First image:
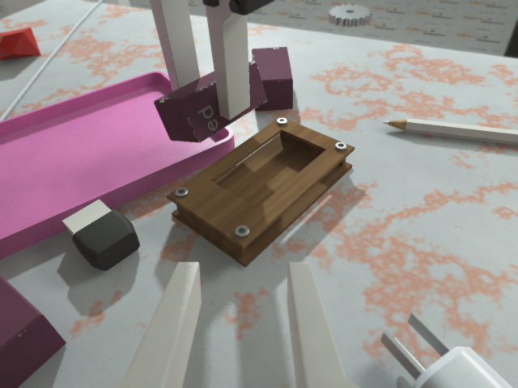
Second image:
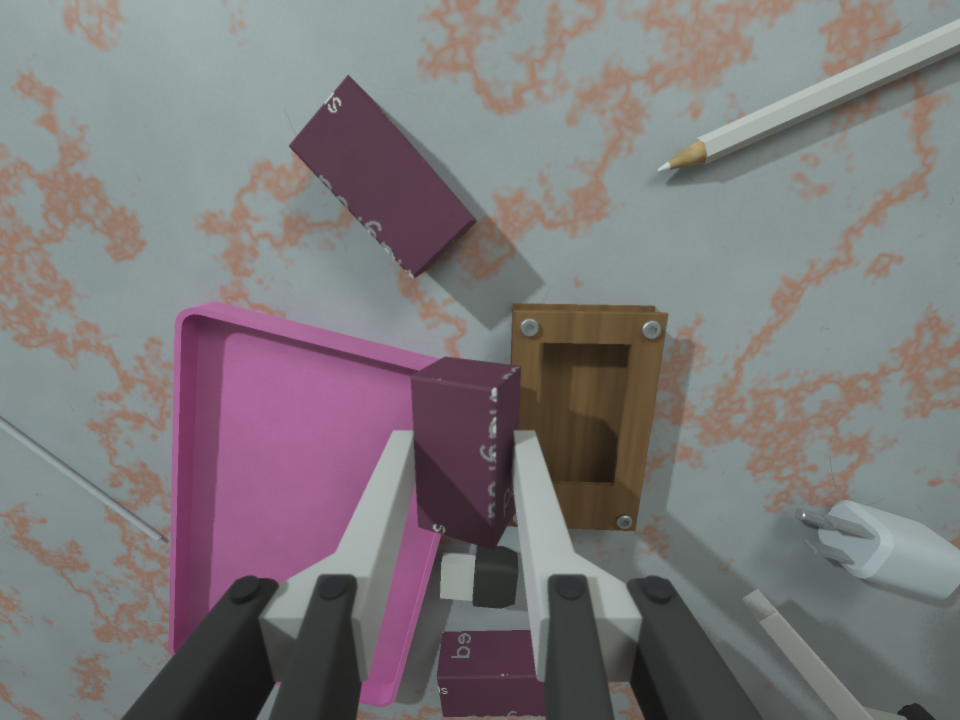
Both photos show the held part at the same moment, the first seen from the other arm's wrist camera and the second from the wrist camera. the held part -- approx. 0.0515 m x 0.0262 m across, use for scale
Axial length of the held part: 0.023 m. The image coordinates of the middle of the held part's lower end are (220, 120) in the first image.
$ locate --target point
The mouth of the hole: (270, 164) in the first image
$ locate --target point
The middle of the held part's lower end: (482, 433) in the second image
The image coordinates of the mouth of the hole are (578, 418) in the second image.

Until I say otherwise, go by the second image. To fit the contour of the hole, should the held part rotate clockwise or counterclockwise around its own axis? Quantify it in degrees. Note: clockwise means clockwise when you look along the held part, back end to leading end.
clockwise, 1 degree

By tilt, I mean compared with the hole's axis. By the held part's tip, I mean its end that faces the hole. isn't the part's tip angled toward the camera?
no

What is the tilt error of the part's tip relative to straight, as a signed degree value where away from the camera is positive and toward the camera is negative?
+5°
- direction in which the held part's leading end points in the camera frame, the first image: [0.30, 0.84, 0.45]

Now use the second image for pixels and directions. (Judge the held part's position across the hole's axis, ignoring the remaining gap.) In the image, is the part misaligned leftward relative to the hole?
Yes
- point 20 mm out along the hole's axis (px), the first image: (268, 132)
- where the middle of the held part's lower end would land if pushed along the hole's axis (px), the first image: (223, 140)

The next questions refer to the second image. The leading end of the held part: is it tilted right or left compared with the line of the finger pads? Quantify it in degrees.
right, 23 degrees

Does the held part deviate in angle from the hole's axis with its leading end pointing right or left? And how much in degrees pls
right, 20 degrees

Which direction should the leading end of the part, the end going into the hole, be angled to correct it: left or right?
left
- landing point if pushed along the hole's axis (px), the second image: (483, 415)
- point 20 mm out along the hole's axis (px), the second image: (590, 445)
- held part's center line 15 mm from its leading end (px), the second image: (463, 453)
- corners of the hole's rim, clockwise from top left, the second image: (539, 342), (631, 344), (613, 485), (532, 483)
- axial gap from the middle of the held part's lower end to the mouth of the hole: 13.3 mm

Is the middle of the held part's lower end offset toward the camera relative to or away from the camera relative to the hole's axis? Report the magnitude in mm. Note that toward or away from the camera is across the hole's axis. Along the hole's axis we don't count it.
toward, 6.7 mm

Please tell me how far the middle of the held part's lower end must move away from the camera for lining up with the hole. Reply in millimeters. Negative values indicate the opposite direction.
6.7
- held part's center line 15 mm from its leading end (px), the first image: (210, 94)
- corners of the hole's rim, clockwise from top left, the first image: (210, 180), (281, 129), (326, 149), (256, 207)
